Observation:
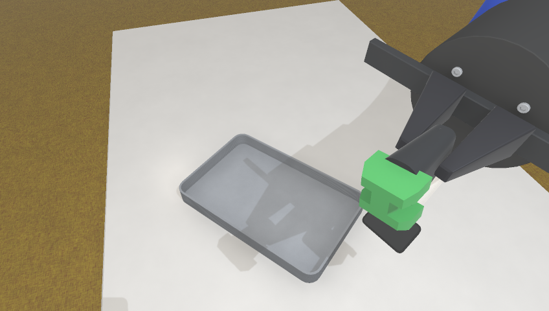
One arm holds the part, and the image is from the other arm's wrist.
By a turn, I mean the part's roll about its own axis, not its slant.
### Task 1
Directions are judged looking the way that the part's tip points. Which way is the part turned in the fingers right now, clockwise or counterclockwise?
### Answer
clockwise
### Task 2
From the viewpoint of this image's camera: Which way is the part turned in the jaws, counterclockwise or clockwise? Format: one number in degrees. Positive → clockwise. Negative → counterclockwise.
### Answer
-13
